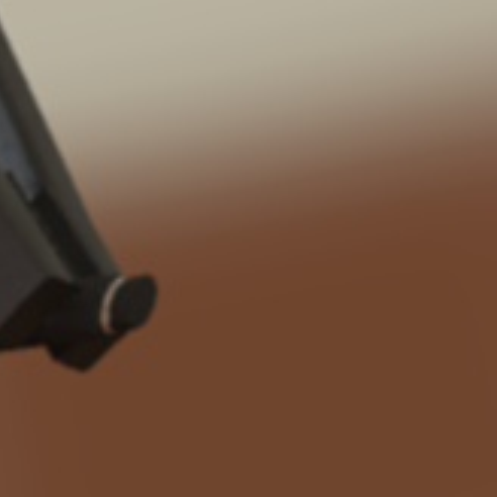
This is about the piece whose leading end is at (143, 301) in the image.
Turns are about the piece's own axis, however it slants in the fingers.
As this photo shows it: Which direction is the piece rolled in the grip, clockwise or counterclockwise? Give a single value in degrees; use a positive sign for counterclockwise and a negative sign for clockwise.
-32

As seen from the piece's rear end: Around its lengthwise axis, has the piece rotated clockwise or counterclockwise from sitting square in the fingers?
counterclockwise

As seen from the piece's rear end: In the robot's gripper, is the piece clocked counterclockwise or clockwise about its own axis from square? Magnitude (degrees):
counterclockwise, 32°
